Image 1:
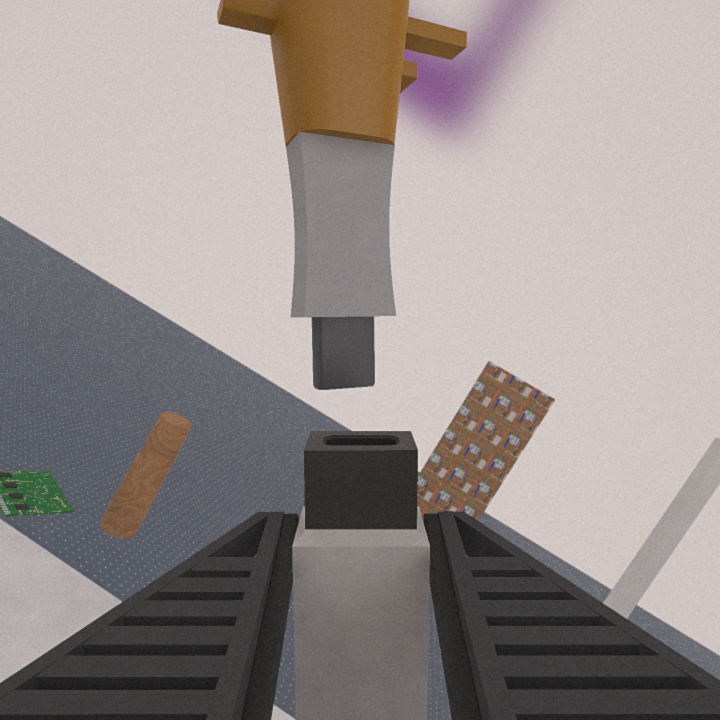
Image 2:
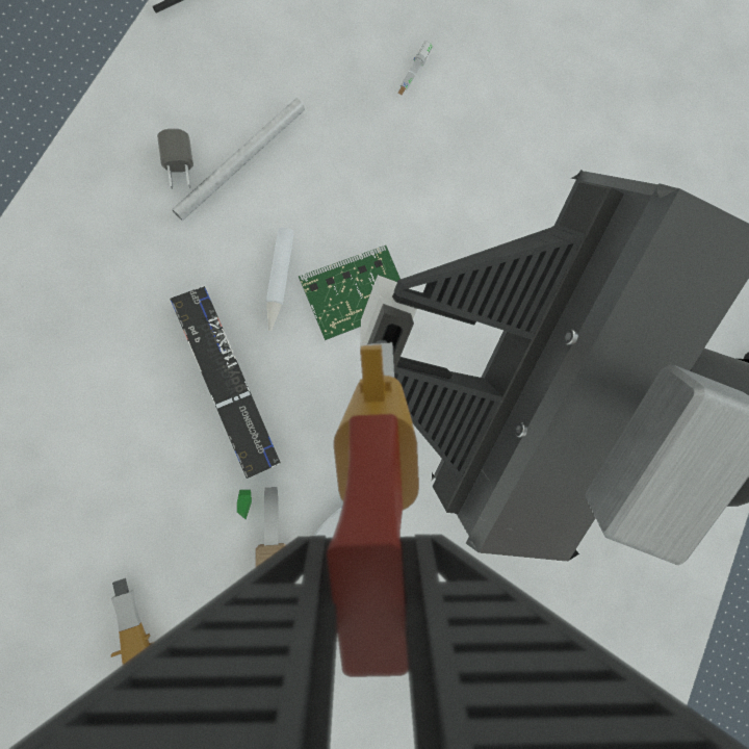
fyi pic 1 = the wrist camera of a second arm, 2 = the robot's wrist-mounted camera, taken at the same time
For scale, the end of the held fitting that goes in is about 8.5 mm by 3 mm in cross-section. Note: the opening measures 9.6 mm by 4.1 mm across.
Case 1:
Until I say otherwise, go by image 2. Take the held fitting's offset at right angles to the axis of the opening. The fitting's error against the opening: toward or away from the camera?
Away
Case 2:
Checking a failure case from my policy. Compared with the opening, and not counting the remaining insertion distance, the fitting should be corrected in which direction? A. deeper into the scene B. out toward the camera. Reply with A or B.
B
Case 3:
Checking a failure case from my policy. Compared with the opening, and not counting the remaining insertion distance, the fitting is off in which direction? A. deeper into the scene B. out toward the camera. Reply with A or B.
A
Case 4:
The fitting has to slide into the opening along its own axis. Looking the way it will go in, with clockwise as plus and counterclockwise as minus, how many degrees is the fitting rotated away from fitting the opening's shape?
-24°
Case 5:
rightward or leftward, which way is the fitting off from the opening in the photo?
leftward
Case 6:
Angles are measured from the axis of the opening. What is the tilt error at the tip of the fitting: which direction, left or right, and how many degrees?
Right, 2°
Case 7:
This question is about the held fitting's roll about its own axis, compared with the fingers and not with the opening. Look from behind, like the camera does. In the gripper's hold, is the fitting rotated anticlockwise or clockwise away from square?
It's rotated anticlockwise by 4 degrees.
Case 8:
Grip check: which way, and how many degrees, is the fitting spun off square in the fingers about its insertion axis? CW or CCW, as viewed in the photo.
CCW 4°
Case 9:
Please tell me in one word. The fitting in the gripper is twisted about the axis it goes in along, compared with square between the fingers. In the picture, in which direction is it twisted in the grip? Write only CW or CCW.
CCW
